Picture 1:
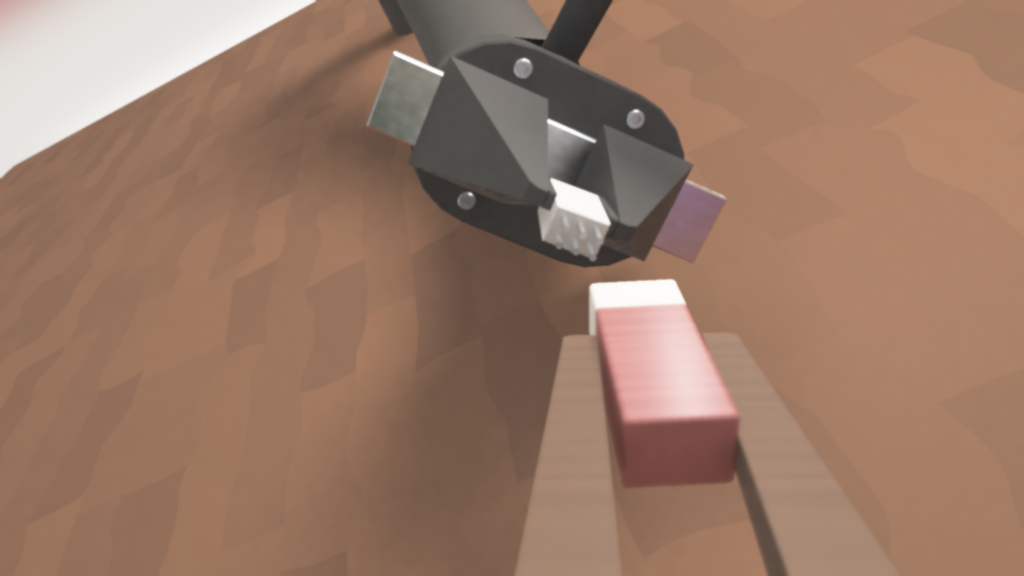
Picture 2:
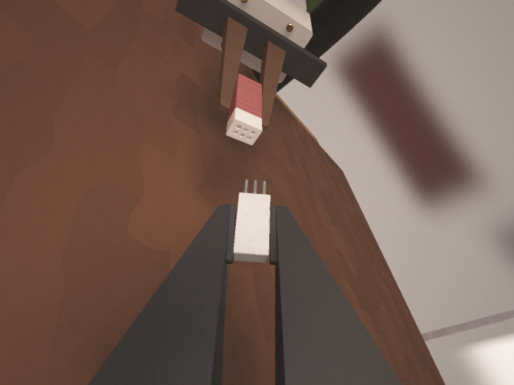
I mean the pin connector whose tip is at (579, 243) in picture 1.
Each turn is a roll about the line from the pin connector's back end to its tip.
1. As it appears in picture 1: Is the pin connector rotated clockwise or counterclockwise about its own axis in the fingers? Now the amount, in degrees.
Counterclockwise, 3 degrees

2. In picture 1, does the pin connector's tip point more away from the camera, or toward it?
Toward

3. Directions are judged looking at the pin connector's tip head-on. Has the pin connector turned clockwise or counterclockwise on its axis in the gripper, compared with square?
Counterclockwise
